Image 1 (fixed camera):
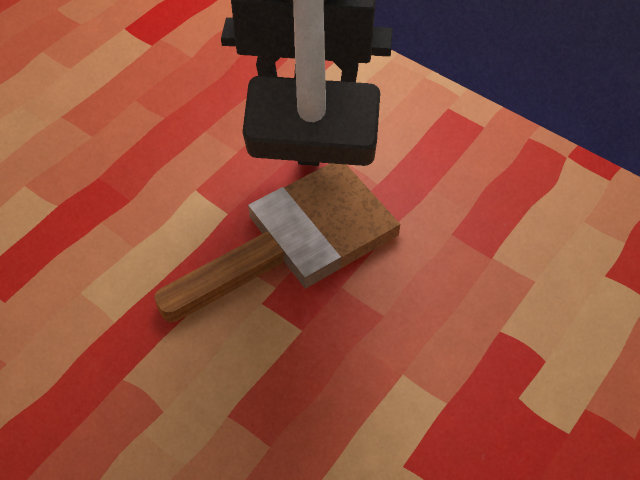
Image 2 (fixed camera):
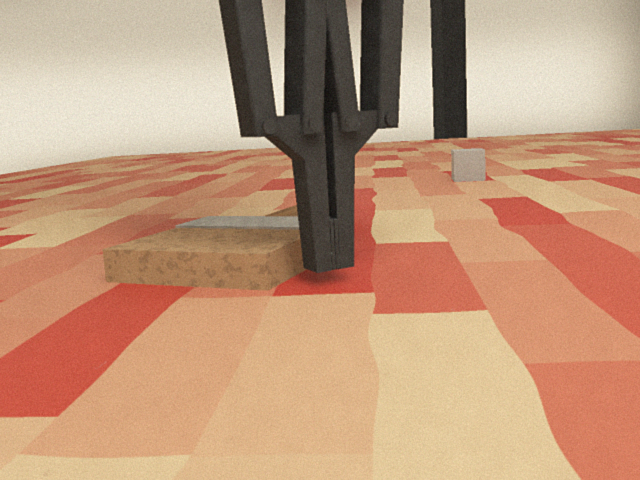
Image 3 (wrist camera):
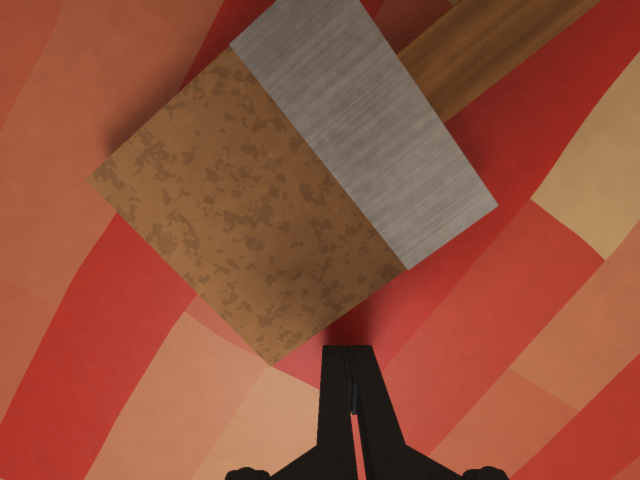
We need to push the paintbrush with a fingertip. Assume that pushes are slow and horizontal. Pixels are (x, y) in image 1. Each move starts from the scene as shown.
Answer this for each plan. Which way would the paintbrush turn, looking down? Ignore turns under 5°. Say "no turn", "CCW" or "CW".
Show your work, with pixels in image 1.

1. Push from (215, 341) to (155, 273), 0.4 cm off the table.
Center of mass: (292, 237)
Looking along the push, its line passes 7.9 cm left of the center of mass.
Pushing on the left turns it clockwise.
Answer: CW

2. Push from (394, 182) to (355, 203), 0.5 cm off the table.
Center of mass: (292, 237)
The line of the push goes through the center of mass.
That leaves almost no lever to turn it.
Answer: no turn

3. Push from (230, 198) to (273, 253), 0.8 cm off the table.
Center of mass: (292, 237)
Looking along the push, its line passes 1.7 cm right of the center of mass.
Pushing on the right turns it counterclockwise.
Answer: CCW

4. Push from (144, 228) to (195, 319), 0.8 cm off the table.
Center of mass: (292, 237)
Looking along the push, its line passes 7.7 cm right of the center of mass.
Pushing on the right turns it counterclockwise.
Answer: CCW

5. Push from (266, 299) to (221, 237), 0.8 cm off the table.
Center of mass: (292, 237)
Looking along the push, its line passes 3.7 cm left of the center of mass.
Pushing on the left turns it clockwise.
Answer: CW
